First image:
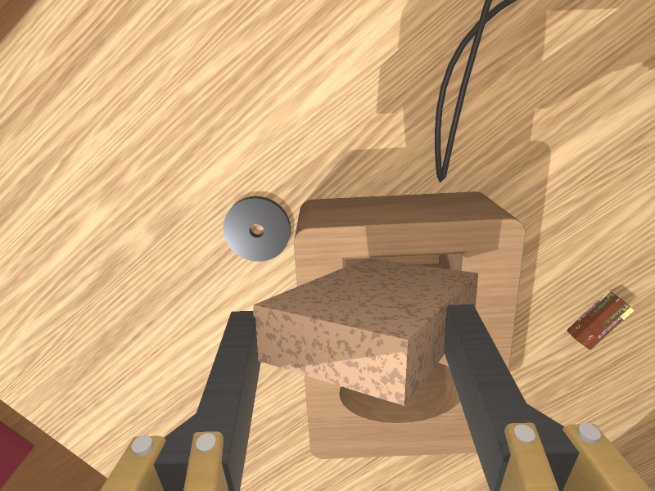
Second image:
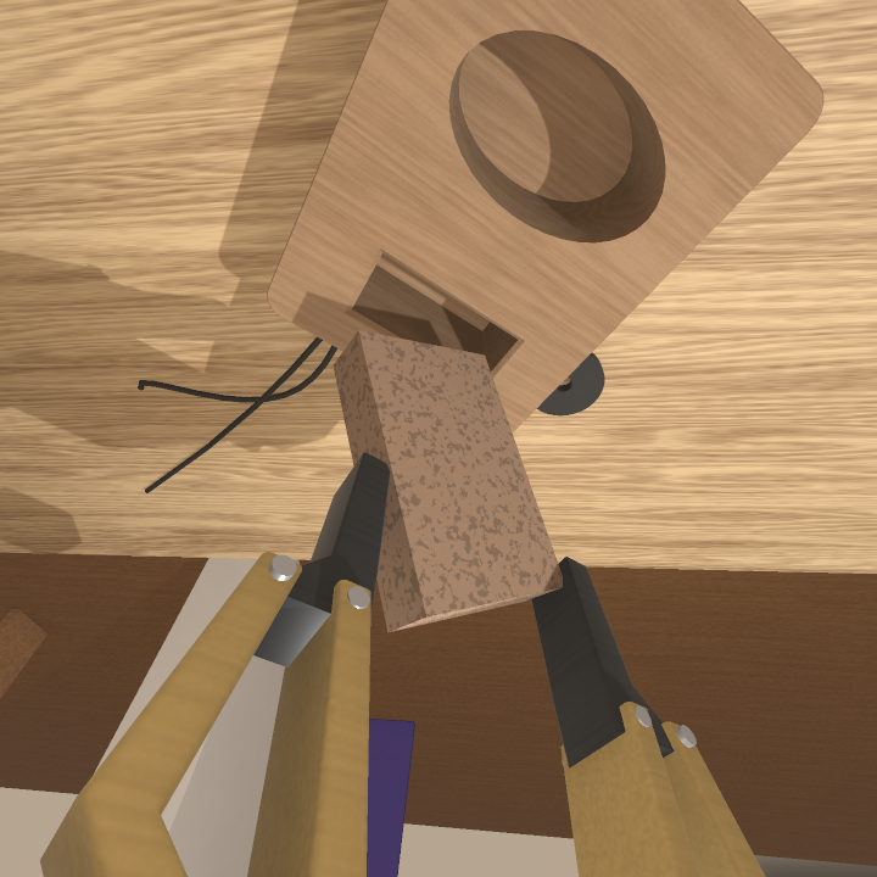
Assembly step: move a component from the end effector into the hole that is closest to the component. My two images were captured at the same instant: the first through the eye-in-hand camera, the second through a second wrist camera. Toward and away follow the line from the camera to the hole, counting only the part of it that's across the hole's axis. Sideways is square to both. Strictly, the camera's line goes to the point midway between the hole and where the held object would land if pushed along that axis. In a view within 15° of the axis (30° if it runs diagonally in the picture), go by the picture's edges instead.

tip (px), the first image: (418, 285)
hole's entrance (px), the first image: (404, 280)
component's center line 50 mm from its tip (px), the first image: (373, 315)
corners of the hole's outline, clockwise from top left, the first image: (345, 260), (463, 254), (460, 299), (347, 304)
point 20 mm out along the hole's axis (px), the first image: (411, 298)
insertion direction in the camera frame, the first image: [0.00, -0.36, 0.93]
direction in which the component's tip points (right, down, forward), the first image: [0.51, -0.15, 0.85]
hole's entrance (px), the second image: (435, 326)
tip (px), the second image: (413, 359)
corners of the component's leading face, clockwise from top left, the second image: (358, 330), (484, 355), (454, 382), (333, 365)
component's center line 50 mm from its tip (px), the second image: (449, 489)
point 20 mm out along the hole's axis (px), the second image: (429, 353)
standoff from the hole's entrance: 18.6 mm
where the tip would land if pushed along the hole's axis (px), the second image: (419, 334)
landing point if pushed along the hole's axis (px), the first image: (411, 268)

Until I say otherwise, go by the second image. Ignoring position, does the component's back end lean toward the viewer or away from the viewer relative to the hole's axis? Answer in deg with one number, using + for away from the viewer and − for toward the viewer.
22

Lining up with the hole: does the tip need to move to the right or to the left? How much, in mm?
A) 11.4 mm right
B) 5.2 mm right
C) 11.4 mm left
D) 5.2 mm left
B

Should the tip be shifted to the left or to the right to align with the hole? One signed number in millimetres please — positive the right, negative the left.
5.2

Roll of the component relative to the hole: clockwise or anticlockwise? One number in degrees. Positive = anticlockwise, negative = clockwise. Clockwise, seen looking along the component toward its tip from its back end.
-1

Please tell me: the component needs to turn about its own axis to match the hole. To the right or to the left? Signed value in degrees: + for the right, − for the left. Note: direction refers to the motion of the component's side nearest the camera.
-1

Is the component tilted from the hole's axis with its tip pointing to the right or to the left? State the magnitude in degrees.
left, 24 degrees

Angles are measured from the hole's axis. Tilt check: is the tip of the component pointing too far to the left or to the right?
left

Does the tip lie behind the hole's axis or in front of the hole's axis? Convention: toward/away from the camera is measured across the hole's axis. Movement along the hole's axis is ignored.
behind
